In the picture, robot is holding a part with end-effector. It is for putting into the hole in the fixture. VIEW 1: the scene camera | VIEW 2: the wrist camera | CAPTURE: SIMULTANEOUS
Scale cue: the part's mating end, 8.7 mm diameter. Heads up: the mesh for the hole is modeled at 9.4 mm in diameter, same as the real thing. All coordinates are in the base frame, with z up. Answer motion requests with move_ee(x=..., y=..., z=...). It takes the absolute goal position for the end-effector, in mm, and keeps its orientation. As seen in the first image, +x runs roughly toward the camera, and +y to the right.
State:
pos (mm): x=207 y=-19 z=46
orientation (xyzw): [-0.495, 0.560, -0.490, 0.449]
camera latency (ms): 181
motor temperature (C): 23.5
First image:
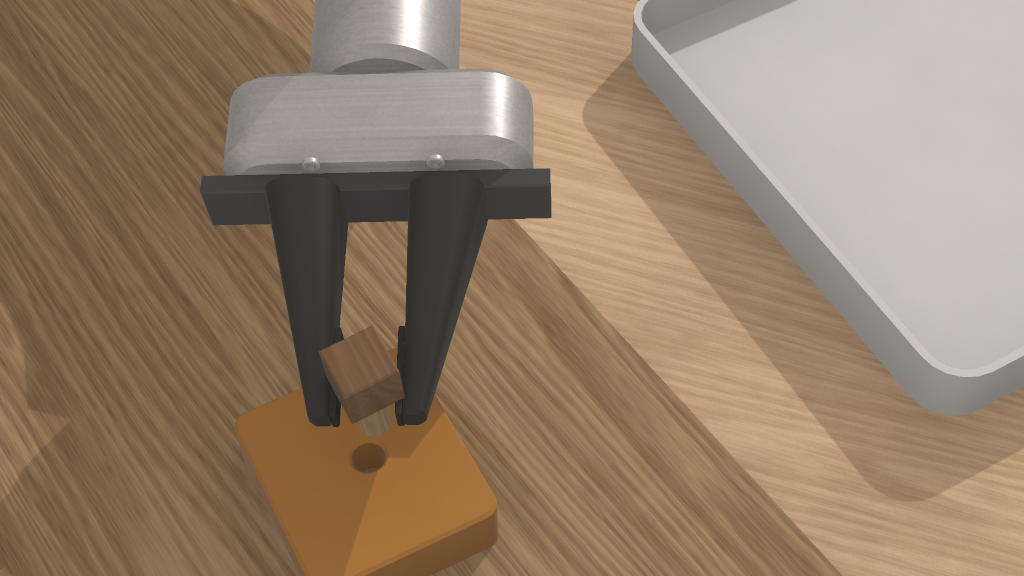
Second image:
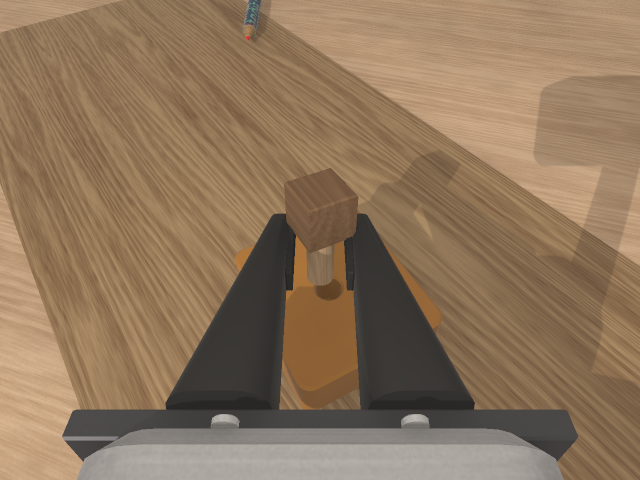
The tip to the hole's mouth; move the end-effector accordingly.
move_ee(x=210, y=-22, z=34)
